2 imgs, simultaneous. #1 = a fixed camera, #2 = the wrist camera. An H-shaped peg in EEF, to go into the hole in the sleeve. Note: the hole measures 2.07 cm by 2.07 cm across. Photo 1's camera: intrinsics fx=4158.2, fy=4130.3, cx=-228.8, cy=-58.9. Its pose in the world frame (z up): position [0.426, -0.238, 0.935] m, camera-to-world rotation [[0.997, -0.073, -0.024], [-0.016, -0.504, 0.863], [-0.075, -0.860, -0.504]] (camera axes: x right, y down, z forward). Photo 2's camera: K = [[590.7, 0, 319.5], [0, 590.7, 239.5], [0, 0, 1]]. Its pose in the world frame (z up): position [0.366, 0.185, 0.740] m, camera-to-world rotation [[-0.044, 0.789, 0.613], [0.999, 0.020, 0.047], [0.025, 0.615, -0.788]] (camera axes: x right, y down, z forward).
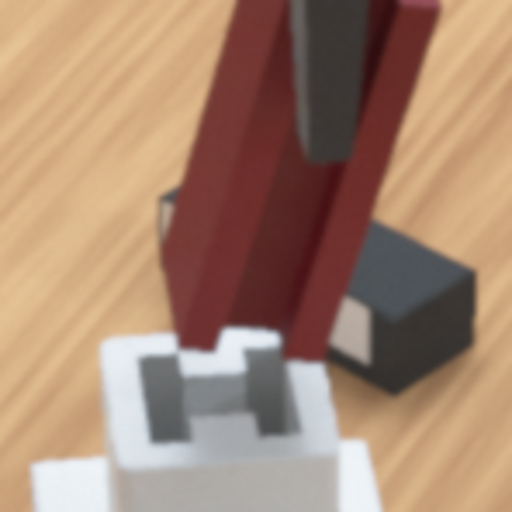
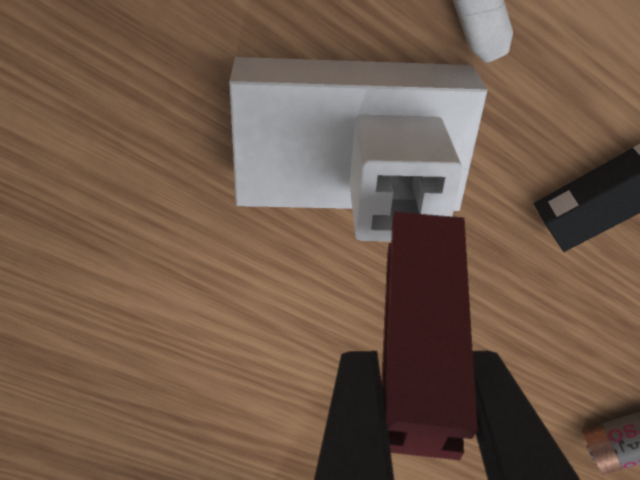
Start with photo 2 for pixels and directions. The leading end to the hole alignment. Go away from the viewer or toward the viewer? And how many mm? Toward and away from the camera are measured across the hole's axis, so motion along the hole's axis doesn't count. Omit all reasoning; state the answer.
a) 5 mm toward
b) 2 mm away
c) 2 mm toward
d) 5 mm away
a
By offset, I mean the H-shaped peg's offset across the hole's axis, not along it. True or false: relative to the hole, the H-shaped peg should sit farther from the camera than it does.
False
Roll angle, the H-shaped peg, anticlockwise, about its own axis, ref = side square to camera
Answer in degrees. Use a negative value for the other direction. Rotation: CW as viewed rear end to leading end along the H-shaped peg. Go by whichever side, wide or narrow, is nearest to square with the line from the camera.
-8
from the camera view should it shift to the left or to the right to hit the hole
to the left
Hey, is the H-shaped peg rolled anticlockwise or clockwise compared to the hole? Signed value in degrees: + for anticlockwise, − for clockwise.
2
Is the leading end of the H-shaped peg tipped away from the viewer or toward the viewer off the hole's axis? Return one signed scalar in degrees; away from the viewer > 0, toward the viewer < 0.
-11
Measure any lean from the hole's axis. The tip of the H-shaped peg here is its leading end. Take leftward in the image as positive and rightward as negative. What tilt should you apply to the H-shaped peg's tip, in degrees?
11°
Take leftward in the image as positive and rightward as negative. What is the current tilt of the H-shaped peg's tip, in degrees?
-11°
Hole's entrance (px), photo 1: (218,394)
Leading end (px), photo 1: (239,307)
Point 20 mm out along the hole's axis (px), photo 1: (215,275)
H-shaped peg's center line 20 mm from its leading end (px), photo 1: (274,198)
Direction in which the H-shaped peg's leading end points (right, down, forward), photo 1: [-0.17, 0.79, 0.59]
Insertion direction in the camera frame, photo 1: [0.08, 0.86, 0.50]
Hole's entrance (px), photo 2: (407,204)
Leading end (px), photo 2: (423,236)
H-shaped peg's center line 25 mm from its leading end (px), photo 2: (424,307)
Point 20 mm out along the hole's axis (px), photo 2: (417,244)
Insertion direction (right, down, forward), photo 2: [-0.02, -0.61, 0.79]
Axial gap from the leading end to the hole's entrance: 12 mm
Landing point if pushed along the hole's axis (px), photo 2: (417,214)
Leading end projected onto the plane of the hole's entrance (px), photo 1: (241,375)
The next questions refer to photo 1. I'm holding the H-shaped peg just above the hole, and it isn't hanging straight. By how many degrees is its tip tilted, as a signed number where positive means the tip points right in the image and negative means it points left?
-14°
